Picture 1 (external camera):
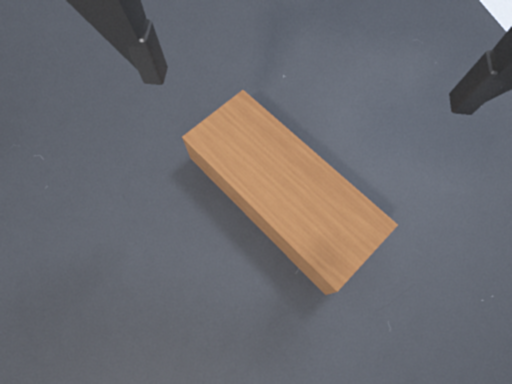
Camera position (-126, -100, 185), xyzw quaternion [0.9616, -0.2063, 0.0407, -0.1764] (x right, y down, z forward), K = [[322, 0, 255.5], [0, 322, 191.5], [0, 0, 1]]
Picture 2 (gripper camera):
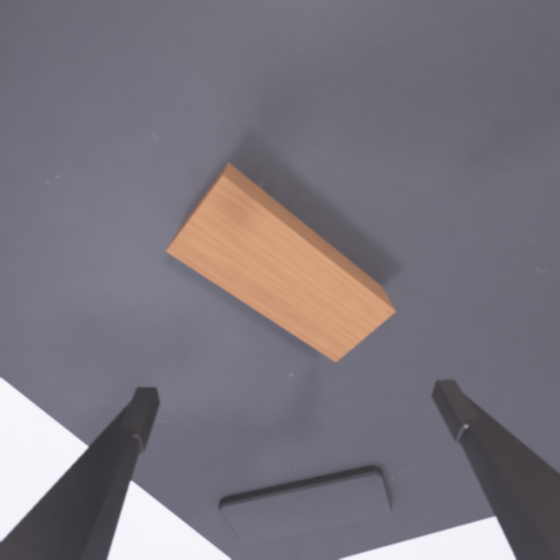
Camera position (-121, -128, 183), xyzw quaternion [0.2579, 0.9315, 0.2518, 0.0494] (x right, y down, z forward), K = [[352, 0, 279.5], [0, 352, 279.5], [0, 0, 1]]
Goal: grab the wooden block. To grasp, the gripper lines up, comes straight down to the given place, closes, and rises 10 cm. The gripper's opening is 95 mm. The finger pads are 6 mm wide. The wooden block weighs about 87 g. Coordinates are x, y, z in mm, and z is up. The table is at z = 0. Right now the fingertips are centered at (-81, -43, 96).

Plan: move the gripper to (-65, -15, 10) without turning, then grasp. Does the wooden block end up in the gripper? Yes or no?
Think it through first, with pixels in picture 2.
Open fingertips: (206, 320) and (363, 317)
Their height above the table: 10 mm
Way in: a finger hits the wooden block at (372, 328).
Answer: No

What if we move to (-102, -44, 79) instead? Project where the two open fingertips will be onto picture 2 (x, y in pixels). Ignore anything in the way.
(213, 334) and (465, 329)

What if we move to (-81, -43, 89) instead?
(164, 377) and (423, 371)

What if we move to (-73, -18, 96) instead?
(185, 441) and (432, 434)

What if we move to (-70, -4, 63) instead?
(212, 396) and (407, 391)
